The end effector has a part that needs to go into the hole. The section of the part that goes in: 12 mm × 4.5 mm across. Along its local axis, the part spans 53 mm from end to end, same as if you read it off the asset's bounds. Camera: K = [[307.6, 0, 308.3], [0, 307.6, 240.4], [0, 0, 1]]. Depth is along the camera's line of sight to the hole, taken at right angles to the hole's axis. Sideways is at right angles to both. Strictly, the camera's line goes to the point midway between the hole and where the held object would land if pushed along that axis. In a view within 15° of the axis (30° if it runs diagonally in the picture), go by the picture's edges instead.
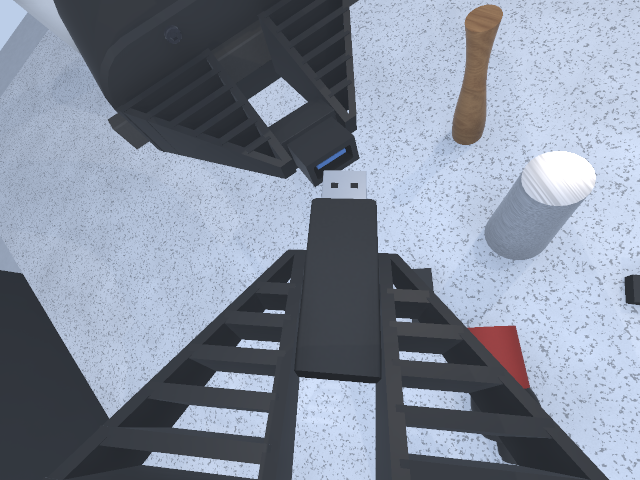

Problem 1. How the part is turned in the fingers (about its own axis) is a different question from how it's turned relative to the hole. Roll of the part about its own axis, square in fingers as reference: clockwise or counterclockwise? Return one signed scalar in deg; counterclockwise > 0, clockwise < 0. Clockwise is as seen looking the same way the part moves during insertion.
0.0
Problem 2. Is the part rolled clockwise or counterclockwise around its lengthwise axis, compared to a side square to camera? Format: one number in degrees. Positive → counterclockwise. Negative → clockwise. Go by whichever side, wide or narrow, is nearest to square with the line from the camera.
0.0
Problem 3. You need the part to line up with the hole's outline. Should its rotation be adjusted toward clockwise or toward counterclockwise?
It should be adjusted toward counterclockwise.
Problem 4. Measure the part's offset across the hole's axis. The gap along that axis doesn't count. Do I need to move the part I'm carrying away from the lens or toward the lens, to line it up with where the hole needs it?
I need to move it toward the lens.
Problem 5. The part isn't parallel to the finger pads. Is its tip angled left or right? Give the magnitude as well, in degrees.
0.0°
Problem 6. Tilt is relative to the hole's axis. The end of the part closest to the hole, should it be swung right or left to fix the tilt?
It should be swung left.
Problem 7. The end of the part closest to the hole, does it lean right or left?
It leans right.
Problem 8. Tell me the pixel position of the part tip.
(344, 175)
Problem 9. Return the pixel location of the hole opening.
(333, 162)
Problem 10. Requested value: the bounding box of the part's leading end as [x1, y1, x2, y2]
[323, 169, 366, 181]
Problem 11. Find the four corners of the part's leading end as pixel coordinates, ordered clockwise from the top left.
(323, 169), (366, 170), (365, 181), (324, 180)
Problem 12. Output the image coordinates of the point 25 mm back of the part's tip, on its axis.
(341, 251)
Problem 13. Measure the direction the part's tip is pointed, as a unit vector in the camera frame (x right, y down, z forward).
[0.09, -0.85, 0.51]
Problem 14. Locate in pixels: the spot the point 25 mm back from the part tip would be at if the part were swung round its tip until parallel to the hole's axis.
(399, 231)
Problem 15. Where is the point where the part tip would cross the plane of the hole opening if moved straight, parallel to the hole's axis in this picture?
(336, 166)
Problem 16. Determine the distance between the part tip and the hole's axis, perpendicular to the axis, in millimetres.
1.9
